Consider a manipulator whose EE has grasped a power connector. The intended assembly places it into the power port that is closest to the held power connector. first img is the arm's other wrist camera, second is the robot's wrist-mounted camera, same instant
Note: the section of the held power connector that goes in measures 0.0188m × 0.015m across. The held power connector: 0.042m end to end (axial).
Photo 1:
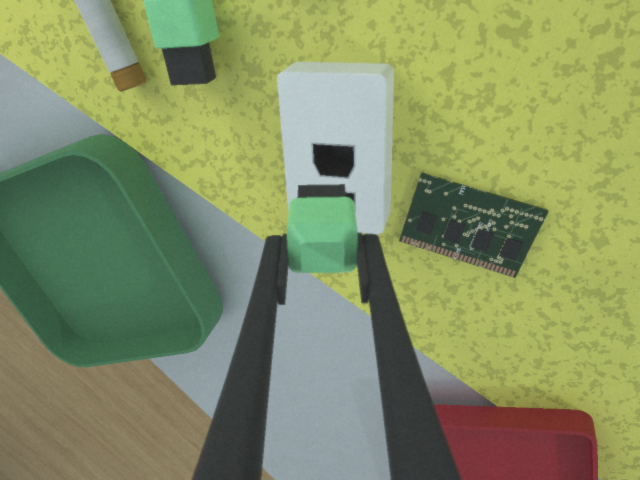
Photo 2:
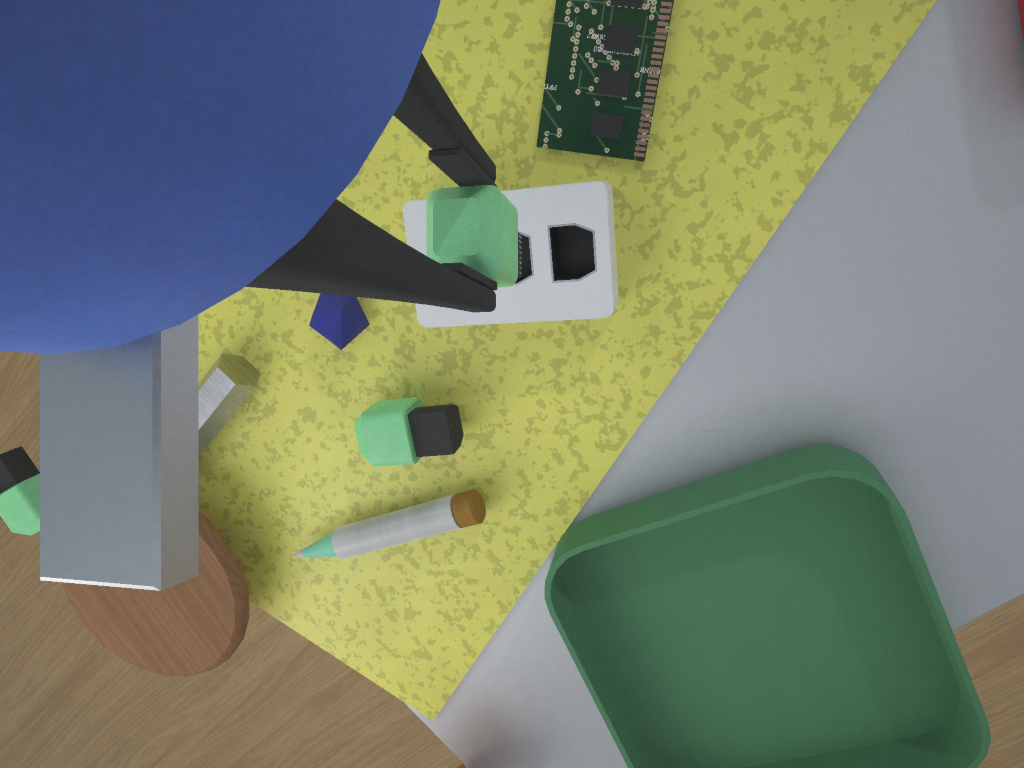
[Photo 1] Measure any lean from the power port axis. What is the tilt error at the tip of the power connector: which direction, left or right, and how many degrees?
Left, 17°

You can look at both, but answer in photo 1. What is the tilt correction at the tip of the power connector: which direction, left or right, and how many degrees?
Right, 17°

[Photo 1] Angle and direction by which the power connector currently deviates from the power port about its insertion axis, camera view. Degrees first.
2° clockwise

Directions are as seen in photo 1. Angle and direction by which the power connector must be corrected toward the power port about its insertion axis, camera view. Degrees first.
2° counterclockwise

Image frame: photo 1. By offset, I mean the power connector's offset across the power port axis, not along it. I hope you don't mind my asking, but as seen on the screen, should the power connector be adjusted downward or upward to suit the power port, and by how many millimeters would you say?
Upward, 4.1 mm

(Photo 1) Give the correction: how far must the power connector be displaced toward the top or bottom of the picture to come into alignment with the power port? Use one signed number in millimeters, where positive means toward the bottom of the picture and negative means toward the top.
-4.1 mm

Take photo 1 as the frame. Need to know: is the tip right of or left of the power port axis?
right

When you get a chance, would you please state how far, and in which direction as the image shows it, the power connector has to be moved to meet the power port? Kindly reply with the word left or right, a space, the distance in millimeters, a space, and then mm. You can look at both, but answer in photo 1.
left 3.5 mm
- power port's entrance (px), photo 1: (333, 161)
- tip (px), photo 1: (321, 200)
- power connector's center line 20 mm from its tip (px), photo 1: (322, 225)
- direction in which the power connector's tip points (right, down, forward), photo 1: [0.00, -0.52, 0.85]
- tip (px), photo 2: (498, 257)
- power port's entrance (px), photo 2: (510, 257)
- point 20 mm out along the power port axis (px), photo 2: (496, 264)
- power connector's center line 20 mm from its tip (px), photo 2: (480, 244)
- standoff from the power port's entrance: 31.5 mm
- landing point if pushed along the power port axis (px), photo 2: (520, 247)
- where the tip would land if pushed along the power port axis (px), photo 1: (340, 170)
